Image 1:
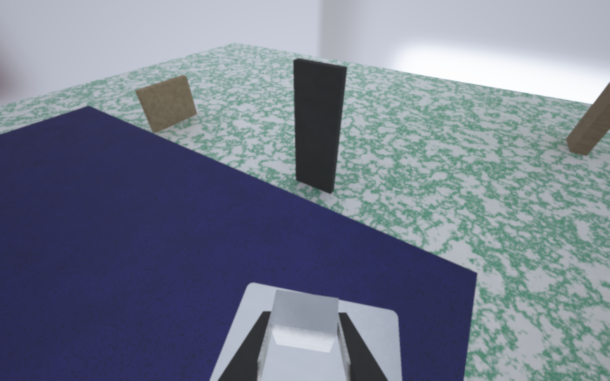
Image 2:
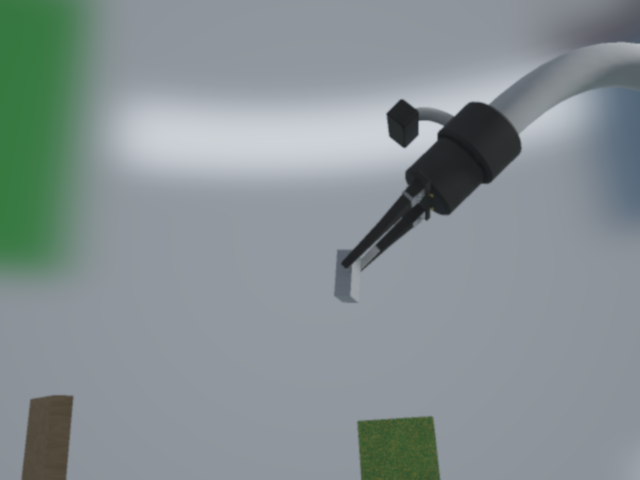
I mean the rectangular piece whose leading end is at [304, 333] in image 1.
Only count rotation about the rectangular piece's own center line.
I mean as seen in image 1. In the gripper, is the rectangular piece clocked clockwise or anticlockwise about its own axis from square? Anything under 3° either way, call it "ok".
clockwise

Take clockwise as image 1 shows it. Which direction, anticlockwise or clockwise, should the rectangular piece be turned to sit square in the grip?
anticlockwise
